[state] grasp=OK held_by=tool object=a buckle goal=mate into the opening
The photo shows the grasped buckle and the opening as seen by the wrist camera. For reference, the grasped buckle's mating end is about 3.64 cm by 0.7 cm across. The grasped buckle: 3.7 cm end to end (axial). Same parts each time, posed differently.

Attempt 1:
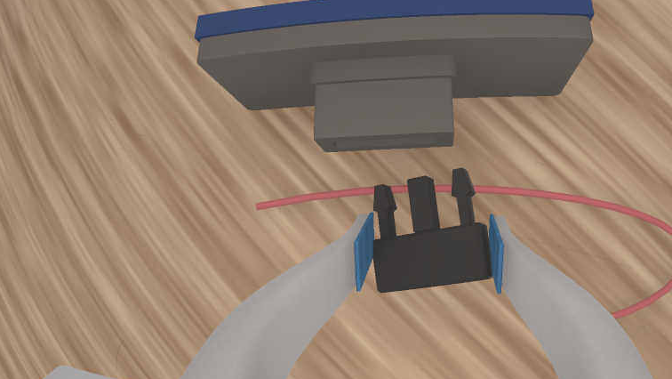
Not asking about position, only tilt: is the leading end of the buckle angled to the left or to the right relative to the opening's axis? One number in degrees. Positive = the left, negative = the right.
5.3
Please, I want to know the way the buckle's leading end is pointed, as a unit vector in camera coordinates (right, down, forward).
[-0.14, -0.97, 0.19]

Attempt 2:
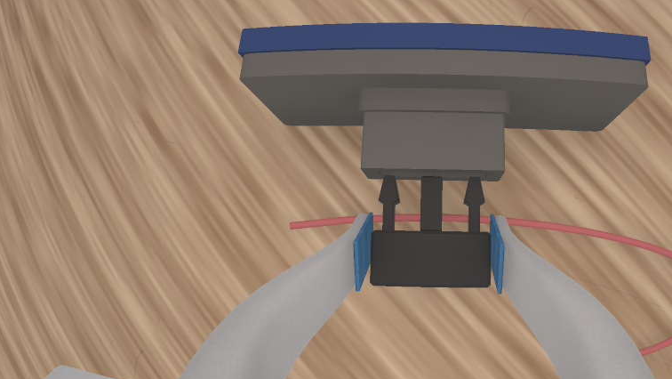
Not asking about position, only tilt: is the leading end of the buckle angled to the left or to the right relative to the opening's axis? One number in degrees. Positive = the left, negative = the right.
0.2
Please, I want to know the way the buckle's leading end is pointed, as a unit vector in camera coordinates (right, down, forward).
[0.01, -0.98, 0.19]

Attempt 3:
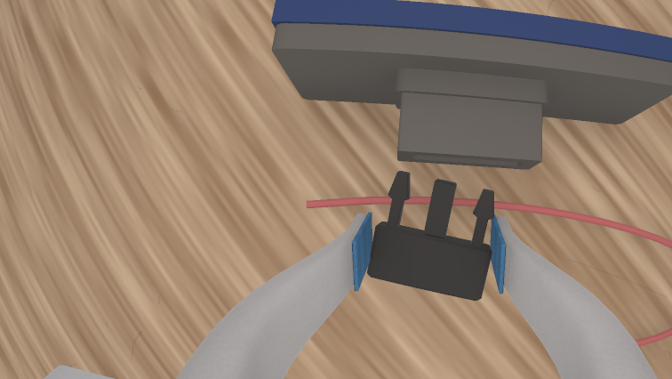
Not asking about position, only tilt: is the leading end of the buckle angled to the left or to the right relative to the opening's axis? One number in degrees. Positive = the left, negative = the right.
-9.3
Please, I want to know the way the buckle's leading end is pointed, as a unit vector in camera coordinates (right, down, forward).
[0.21, -0.97, -0.09]

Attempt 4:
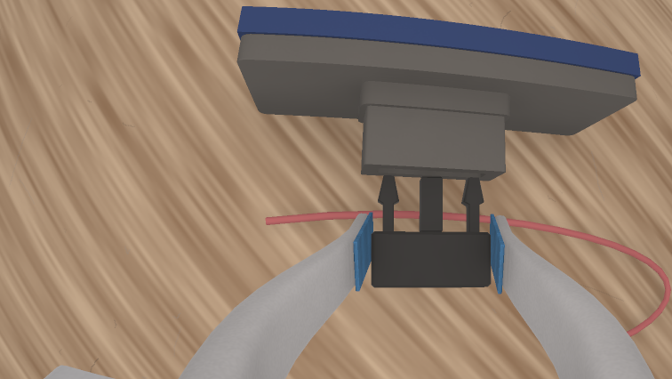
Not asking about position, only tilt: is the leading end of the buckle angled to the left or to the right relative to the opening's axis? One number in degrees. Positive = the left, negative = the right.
0.5
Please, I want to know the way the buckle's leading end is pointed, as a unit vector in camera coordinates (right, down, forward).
[0.00, -0.99, 0.16]

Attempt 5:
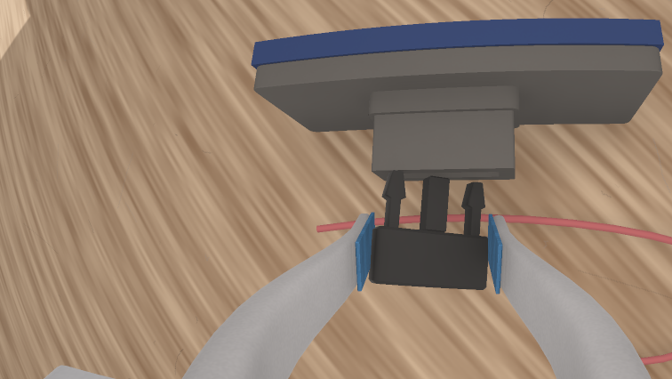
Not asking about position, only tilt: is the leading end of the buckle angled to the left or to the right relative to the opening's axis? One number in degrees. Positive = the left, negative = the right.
-3.2
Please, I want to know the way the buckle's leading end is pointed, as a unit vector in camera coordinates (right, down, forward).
[0.07, -0.98, 0.18]

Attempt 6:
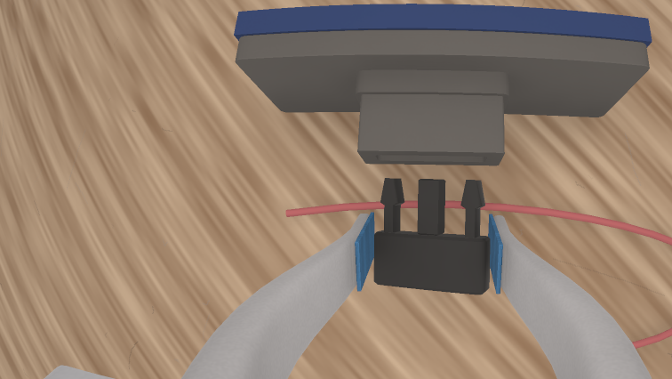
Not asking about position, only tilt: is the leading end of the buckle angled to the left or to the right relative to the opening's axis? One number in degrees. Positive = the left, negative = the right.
0.0
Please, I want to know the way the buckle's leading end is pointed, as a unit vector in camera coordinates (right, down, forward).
[0.02, -1.00, -0.01]

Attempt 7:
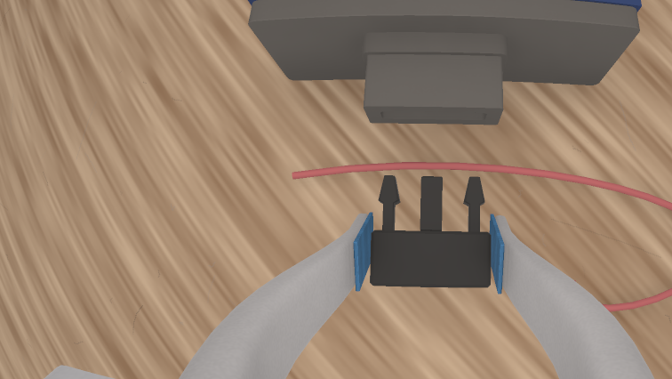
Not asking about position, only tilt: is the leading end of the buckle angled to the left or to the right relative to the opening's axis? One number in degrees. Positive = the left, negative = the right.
0.0
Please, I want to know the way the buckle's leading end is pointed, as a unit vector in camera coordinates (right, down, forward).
[0.01, -0.98, 0.19]

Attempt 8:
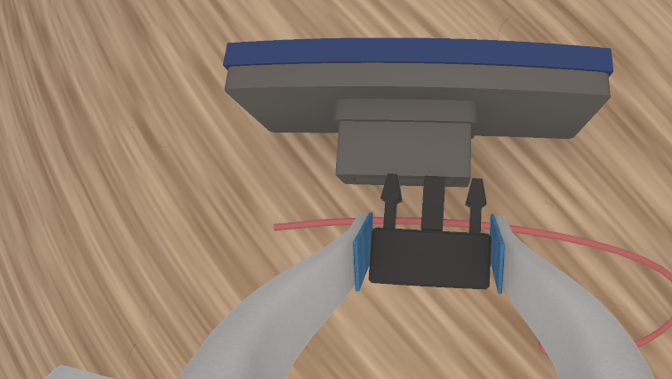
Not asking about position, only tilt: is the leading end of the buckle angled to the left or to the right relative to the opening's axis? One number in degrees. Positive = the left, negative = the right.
-1.8
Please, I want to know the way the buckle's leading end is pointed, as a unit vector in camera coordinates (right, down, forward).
[0.05, -0.98, 0.21]
